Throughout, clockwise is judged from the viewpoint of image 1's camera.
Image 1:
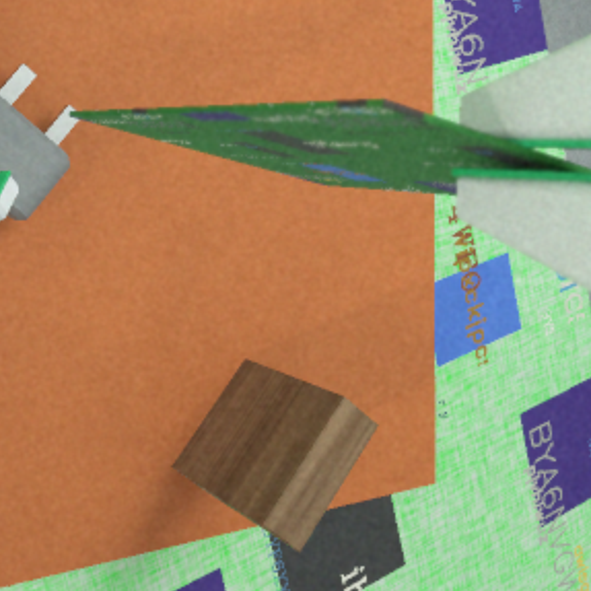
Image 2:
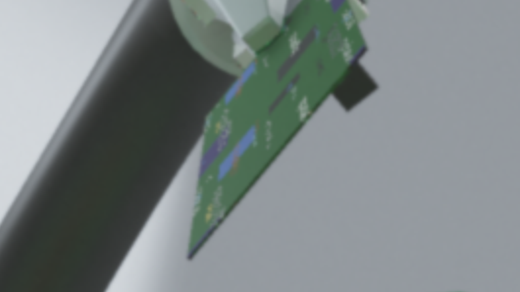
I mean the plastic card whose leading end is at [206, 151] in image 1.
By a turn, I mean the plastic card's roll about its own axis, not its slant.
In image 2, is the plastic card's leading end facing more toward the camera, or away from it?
toward

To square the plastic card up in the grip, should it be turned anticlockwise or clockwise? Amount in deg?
anticlockwise, 12°
